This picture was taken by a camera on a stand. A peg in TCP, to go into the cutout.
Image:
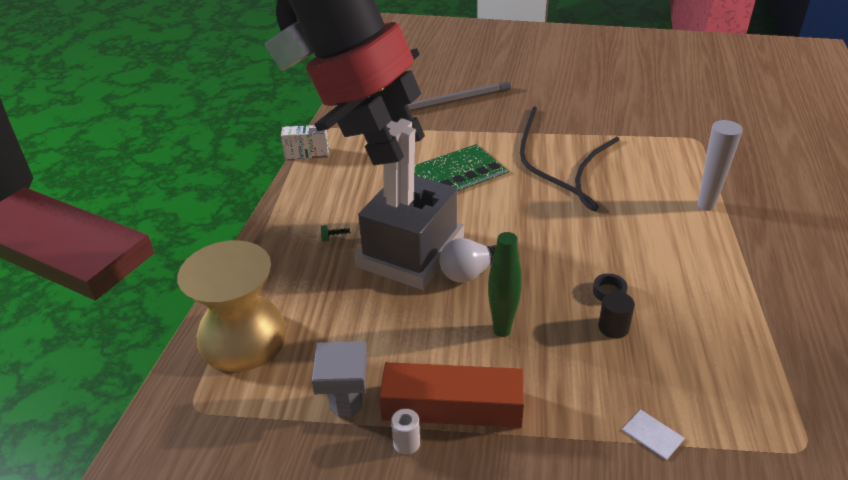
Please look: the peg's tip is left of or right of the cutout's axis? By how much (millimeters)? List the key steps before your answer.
Bottom at (398, 197), cutout at (422, 199)
Gap along the axis ≈ 22.9 mm
Pushed straight in, it lands at (400, 220)
Its miss has a component of 23.8 px left
Scale that way ≈ 1.23 px/mm
Offset = 23.8 / 1.23 = 19.3 mm
Answer: Left, 19.3 mm
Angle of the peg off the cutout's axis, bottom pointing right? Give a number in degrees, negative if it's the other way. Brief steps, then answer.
Bottom at (398, 197)
50 mm back along its center line: (398, 145)
If it were straight, that would be at (395, 143)
The difference has a component of 3.8 px right
At about 1.36 px/mm, that's 3.8 / 1.36 = 2.8 mm
Its top leans asin(2.8 / 50) = 3° that way, so its bottom points left
Answer: -3
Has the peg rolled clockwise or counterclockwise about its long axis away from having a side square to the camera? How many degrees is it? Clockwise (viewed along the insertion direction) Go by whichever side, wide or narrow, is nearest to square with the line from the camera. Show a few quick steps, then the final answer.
Across its bottom, its midline runs from (386, 193) to (410, 202)
Square to the camera, that would run from (384, 197) to (412, 198)
So it's rolled about 30° clockwise
Answer: Clockwise, 30 deg
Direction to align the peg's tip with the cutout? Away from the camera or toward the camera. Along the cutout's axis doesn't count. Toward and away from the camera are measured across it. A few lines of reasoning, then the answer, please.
Bottom at (398, 197), cutout at (422, 199)
Gap along the axis ≈ 22.9 mm
Pushed straight in, it lands at (400, 220)
Its miss has a component of 20.7 px toward the camera
Scale that way ≈ 0.74 px/mm
Offset = 20.7 / 0.74 = 28.0 mm
Answer: Away
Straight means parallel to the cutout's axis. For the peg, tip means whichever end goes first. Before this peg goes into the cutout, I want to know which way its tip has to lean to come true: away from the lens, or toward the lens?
Toward the lens
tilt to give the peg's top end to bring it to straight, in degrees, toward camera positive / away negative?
-3°
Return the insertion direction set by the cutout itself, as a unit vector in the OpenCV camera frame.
[0.03, 0.77, 0.64]
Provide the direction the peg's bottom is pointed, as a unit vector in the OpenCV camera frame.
[-0.03, 0.73, 0.68]
